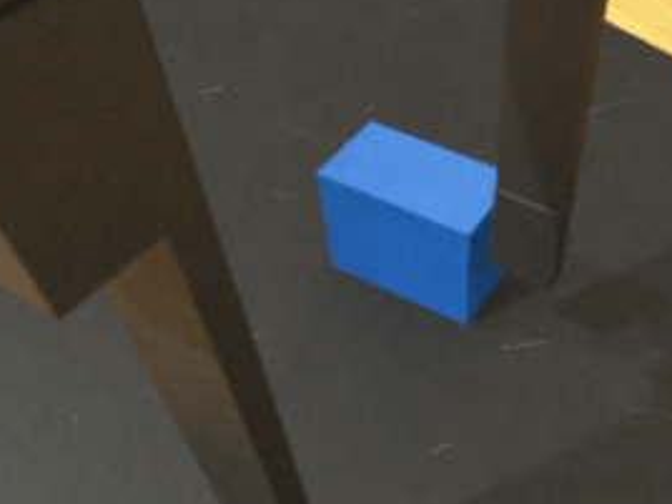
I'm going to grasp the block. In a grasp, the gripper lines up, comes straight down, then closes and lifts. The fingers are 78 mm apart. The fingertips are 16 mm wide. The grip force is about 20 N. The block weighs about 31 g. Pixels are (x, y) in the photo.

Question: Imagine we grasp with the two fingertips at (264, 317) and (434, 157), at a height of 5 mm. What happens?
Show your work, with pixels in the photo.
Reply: Way in: clear.
The fingers overlap it by 27 mm from their tips.
Width at the pads: 24 mm
Once gripped, the pads press on it head-on.
Weight: about 31 g
Center of mass: (418, 223), 19 mm horizontally from the middle of where it's gripped
The pads can hold that.
Answer: It's held firmly, and lifts cleanly.
